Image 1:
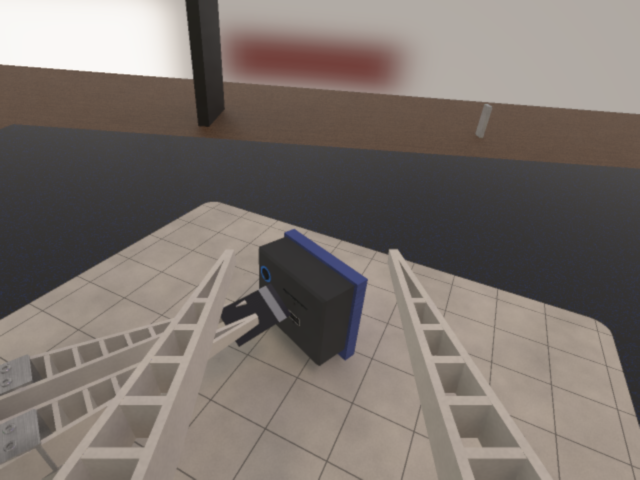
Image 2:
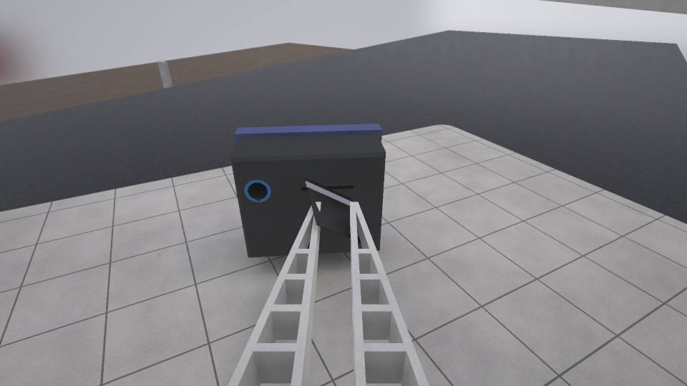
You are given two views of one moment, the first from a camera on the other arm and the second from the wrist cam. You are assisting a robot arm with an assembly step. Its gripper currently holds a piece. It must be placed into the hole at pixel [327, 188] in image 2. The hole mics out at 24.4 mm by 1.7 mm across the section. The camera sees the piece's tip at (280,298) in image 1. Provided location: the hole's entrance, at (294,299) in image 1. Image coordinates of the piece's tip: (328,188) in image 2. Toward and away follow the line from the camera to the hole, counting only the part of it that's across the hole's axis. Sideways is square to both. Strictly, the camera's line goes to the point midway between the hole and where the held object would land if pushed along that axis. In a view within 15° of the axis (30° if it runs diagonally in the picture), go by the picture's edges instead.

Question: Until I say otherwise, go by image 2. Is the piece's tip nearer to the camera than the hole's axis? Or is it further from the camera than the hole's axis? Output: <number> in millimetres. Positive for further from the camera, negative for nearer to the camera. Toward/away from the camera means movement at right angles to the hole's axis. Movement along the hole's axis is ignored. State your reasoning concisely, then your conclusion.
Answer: Image 2: tip at (328,188), hole at (327,188)
Image 1: tip at (280,298), hole at (294,299)
Let g be the gap along the axis, d the offset away from image 2's camera, and s the offset to the right in image 2
s ≈ 0.2 mm
In image 2 it looks 0.0 mm out along the axis: 0.49 g + 0.87 d = 0.0
In image 1 it looks 7.5 mm out along the axis: 0.88 g + 0.35 d - 0.33 s = 7.5
Solving: g = 11.1 mm, d = -6.2 mm
Answer: -6.2
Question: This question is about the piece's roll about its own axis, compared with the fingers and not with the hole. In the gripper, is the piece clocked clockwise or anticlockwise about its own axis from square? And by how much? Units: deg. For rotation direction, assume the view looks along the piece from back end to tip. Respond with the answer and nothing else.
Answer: 31° clockwise
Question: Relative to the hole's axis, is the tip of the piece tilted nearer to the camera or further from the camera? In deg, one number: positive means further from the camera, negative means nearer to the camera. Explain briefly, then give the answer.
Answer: If it were straight, the piece would be seen about 29° from end-on
It's seen about 26° from end-on
Its back end leans 29 - 26 = 3° nearer to the camera, so its tip points further from the camera
Answer: 3
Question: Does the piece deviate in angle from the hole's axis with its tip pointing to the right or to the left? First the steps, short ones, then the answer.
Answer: Tip at (328,188)
30 mm back along its center line: (341,223)
If it were straight, that would be at (332,229)
The difference has a component of 10.1 px to the right
At about 2.81 px/mm, that's 10.1 / 2.81 = 3.6 mm
Its back end leans asin(3.6 / 30) = 7° that way, so its tip points to the left
Answer: Left
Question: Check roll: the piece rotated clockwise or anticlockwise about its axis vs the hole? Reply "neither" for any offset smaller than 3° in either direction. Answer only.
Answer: Clockwise
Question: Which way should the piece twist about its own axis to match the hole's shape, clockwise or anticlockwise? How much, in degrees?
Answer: 31° anticlockwise
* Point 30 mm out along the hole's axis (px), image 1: (254,319)
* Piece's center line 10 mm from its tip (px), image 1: (268,305)
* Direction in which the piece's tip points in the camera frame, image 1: [0.66, -0.30, 0.69]
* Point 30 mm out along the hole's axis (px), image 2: (331,225)
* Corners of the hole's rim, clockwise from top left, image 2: (301,187), (354,185), (353,188), (301,191)
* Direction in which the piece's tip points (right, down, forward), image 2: [-0.20, -0.42, 0.88]
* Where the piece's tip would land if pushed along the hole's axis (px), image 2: (327,176)
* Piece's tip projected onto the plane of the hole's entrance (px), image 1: (294,291)
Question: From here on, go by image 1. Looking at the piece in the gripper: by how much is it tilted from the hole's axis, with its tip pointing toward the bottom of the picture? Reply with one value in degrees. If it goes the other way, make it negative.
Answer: -2
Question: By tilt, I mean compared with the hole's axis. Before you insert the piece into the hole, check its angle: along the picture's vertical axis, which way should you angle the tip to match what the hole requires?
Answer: Down
